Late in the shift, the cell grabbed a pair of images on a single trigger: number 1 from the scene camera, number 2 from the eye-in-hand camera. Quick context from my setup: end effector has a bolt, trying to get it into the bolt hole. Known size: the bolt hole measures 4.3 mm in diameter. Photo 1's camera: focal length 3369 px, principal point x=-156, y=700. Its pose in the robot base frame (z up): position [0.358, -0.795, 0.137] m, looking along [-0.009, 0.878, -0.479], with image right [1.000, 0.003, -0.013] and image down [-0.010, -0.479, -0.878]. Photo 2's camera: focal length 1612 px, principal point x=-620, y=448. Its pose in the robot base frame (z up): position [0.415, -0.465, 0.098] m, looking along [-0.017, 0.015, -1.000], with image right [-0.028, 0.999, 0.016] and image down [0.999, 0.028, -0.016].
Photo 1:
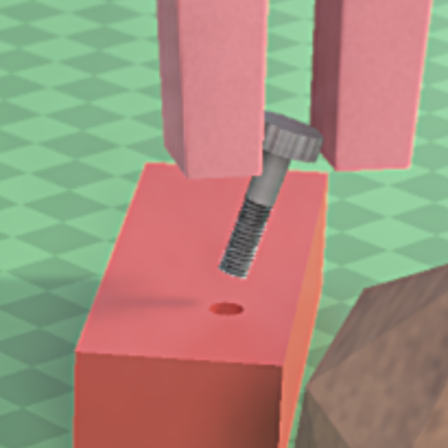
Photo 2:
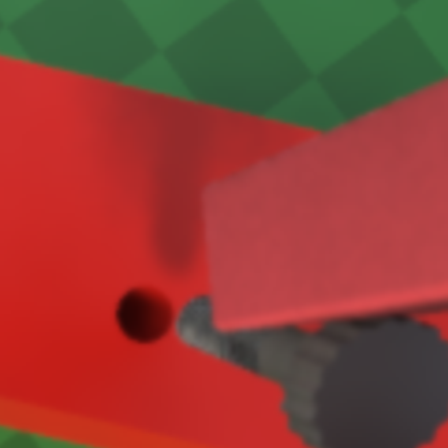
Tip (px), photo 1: x=232, y=272
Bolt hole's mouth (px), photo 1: x=226, y=309
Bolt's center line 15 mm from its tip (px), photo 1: x=275, y=158
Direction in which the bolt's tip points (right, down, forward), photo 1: [-0.31, 0.88, 0.37]
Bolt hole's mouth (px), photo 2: x=144, y=314
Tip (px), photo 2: x=200, y=320
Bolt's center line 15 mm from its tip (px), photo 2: x=337, y=375
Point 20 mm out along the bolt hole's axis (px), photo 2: x=302, y=282
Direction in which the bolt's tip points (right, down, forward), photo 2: [-0.10, -0.31, 0.95]
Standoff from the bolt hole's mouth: 4 mm
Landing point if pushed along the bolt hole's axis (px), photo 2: x=173, y=325
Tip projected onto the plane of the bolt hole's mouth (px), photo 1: x=230, y=302

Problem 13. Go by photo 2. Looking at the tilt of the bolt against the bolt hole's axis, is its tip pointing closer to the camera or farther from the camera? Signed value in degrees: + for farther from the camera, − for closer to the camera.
-1.4

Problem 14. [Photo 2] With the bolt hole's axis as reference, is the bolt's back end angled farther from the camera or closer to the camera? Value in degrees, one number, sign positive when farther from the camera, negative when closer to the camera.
1.4

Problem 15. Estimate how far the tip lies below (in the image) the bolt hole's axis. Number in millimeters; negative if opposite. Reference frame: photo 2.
1

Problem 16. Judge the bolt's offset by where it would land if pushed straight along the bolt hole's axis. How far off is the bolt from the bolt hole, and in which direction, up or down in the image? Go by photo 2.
1 mm down

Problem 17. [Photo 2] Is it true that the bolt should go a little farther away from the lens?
No

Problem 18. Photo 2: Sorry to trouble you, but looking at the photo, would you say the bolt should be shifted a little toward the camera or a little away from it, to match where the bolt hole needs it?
toward

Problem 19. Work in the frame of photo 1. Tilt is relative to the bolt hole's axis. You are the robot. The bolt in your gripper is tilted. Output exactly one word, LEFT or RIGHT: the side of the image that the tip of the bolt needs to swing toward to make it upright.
RIGHT
